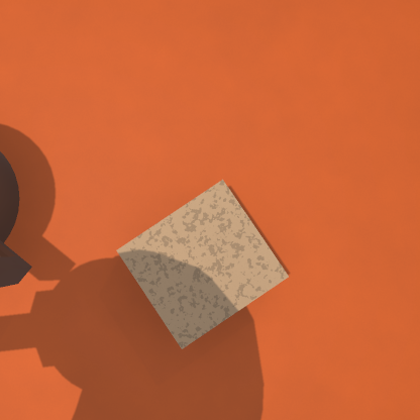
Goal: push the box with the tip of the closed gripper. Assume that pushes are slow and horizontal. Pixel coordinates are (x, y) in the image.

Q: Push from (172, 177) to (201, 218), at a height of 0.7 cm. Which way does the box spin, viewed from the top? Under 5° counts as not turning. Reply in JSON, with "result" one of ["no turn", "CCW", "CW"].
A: {"result": "CW"}

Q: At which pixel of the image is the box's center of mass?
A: (200, 262)
